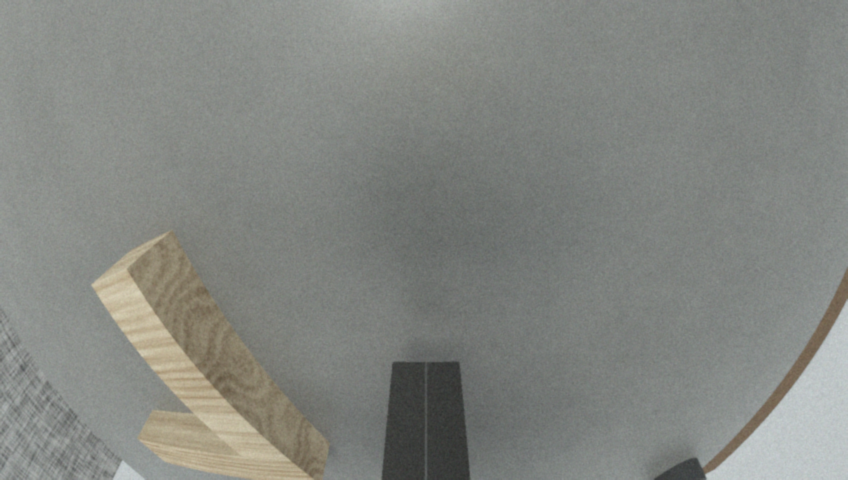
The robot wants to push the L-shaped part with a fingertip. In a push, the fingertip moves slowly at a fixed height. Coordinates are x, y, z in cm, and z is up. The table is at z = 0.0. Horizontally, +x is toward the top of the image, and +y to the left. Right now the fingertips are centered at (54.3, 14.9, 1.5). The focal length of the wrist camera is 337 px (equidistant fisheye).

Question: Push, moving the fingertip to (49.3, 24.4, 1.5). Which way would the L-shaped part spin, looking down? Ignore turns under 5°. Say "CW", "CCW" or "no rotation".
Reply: no rotation

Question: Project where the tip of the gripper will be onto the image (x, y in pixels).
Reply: (218, 423)

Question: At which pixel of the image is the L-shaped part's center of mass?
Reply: (213, 418)
